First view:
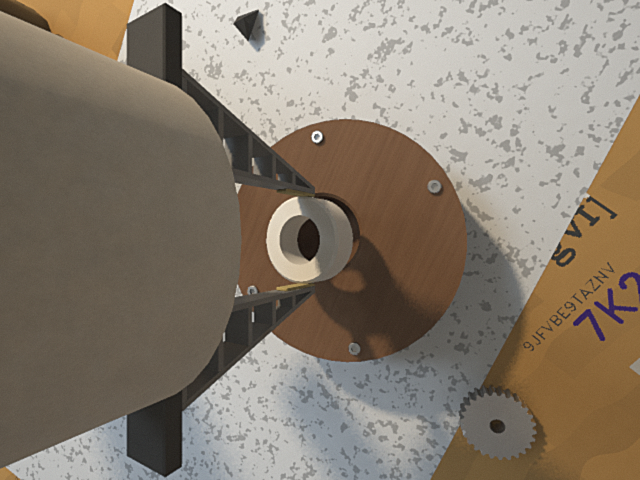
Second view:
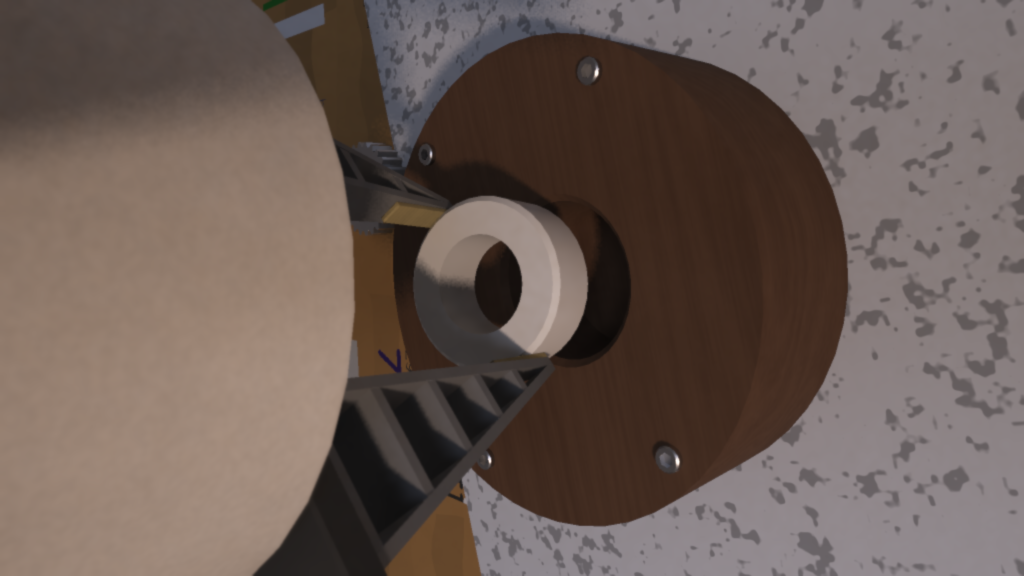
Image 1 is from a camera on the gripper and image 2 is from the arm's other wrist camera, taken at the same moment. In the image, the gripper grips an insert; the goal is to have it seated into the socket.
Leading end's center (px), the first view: [316, 239]
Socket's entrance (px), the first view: [321, 234]
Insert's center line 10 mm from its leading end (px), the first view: [304, 239]
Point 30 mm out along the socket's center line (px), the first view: [302, 237]
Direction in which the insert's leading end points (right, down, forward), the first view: [0.52, 0.00, 0.85]
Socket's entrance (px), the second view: [559, 281]
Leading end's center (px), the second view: [512, 284]
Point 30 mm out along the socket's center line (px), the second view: [470, 294]
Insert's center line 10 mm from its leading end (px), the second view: [490, 284]
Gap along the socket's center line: 14.3 mm
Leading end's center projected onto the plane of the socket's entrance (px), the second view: [552, 278]
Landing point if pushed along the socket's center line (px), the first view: [324, 238]
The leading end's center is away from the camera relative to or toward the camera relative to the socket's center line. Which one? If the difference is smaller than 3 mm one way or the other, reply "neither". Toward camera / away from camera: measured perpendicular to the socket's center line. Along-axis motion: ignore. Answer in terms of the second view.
neither
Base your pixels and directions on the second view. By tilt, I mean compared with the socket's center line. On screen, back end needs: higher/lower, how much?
Lower, 4°
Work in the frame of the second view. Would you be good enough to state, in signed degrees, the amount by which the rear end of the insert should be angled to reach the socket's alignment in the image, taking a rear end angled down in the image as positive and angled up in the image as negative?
+4°
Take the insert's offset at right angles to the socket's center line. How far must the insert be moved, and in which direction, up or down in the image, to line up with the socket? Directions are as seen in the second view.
0.9 mm down
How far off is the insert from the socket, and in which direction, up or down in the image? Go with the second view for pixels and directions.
0.9 mm up
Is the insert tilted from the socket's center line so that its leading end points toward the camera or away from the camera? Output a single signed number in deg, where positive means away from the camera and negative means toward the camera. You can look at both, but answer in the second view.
15
